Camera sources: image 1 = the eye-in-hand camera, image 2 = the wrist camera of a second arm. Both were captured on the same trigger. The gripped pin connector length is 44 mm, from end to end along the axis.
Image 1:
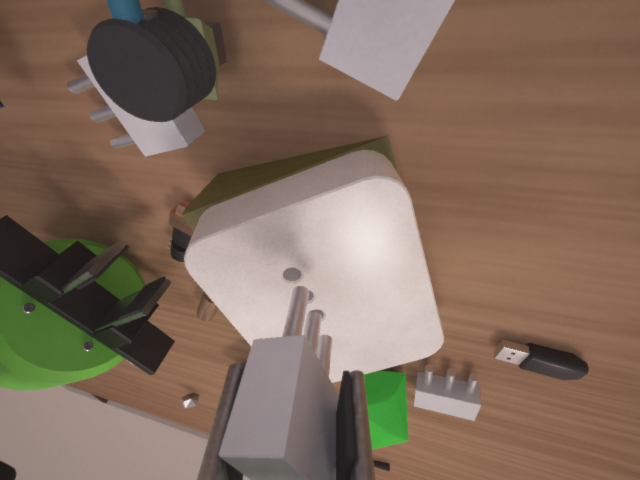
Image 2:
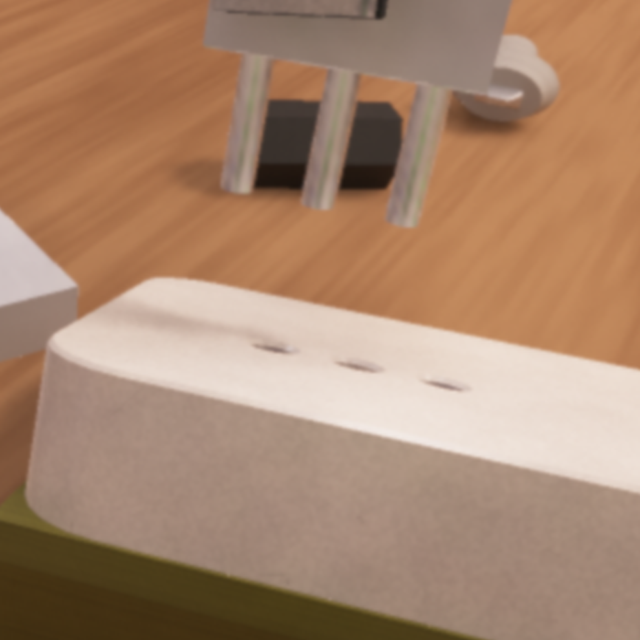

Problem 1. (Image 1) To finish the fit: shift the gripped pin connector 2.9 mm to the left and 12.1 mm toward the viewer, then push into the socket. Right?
Not yet. That move goes the wrong way. Tilt the gripped pin connector's tail end 10° to the right and 4° toward the viewer, pivoting on its tip. Turn it 3° anticlockwise, as seen from its tail end. Shift the gripped pin connector 2.9 mm to the left and 12.1 mm away from the viewer. Then guide it straight in.
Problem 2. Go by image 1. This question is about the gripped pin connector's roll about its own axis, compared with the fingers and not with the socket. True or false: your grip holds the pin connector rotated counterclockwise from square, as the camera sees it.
True
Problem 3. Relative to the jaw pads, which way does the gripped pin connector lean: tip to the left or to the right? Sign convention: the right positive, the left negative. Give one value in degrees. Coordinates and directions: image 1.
+5
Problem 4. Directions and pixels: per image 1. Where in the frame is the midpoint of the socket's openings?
[304, 297]
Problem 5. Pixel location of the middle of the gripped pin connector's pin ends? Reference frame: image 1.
[314, 316]
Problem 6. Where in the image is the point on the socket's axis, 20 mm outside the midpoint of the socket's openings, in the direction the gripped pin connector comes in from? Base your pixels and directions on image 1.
[306, 341]
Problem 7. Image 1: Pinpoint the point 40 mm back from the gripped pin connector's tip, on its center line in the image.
[291, 467]
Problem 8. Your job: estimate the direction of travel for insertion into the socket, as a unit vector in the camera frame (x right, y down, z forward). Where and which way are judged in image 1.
[-0.07, -0.59, 0.80]
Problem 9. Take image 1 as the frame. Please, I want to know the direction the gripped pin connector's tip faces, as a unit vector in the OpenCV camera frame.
[0.11, -0.64, 0.76]
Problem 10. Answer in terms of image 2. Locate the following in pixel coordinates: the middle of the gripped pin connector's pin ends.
[317, 205]
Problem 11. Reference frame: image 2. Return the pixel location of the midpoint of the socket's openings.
[356, 364]
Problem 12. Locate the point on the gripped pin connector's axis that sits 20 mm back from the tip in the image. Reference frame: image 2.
[347, 59]
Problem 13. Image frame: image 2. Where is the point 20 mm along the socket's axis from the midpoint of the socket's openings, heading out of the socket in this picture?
[390, 222]
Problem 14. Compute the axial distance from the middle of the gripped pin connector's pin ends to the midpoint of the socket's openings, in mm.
20.0 mm
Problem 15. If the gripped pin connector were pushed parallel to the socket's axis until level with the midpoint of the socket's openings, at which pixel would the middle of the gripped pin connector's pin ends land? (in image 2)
[287, 340]
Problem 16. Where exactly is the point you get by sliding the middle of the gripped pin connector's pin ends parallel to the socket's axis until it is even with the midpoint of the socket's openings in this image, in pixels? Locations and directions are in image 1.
[311, 273]
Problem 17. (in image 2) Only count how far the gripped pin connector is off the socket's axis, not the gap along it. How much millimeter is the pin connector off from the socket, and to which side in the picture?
10.3 mm to the left
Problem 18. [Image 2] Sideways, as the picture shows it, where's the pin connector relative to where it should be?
Too far left
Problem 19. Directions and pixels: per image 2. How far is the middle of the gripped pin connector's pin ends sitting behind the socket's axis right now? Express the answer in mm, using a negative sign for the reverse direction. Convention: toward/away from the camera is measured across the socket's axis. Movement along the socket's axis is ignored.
+6.9
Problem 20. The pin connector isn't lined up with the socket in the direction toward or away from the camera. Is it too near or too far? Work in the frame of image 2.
Too far
